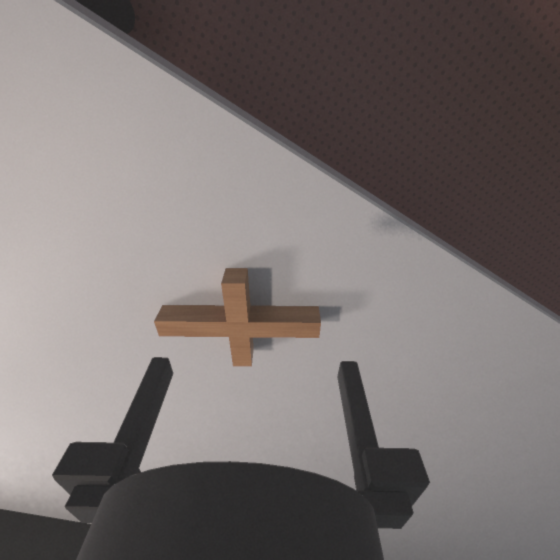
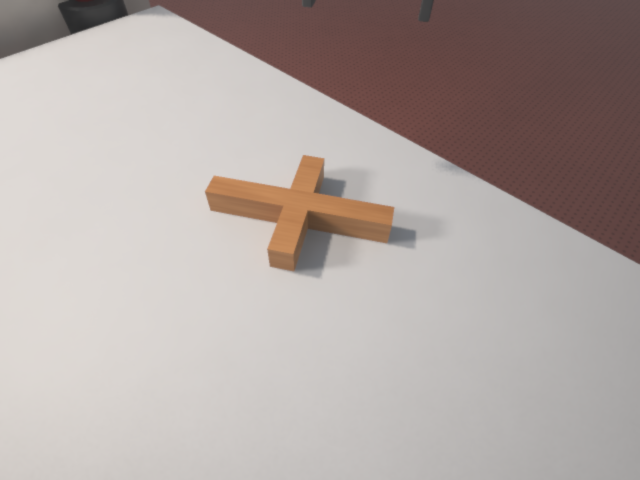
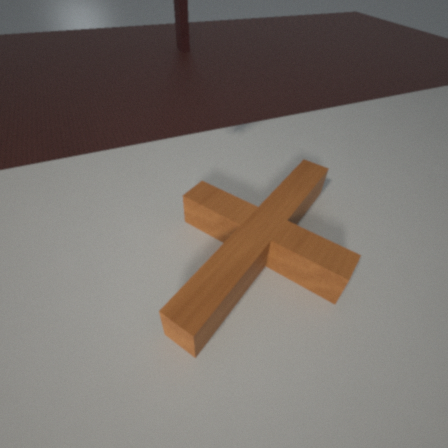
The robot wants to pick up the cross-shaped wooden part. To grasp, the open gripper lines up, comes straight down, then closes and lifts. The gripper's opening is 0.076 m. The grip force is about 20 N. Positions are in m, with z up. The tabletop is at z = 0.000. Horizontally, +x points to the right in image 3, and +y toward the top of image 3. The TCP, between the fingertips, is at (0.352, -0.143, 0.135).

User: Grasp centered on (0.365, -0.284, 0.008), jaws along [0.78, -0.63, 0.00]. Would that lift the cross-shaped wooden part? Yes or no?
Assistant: Yes
